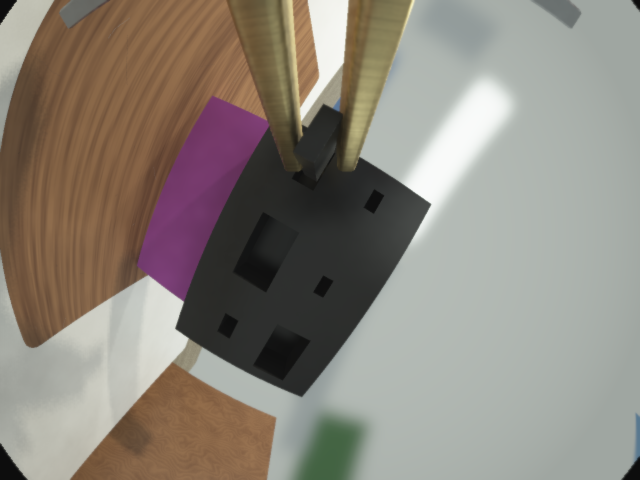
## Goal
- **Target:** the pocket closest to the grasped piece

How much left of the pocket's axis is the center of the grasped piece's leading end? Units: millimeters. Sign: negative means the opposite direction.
-3.1
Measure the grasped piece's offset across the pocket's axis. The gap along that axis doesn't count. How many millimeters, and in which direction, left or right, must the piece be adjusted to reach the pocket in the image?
3.1 mm, left
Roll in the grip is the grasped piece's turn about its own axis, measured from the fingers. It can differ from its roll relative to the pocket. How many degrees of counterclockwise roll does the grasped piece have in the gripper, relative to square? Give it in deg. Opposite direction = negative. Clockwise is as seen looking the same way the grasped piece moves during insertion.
-30
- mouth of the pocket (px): (313, 165)
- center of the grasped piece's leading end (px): (319, 163)
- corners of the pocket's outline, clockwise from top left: (313, 141), (335, 153), (313, 190), (291, 178)
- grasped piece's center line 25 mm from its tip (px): (319, 152)
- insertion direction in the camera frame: [-0.02, -0.12, 0.99]
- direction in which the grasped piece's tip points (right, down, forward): [-0.02, -0.12, 0.99]
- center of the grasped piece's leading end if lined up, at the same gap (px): (312, 162)
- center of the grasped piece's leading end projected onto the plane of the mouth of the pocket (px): (319, 166)
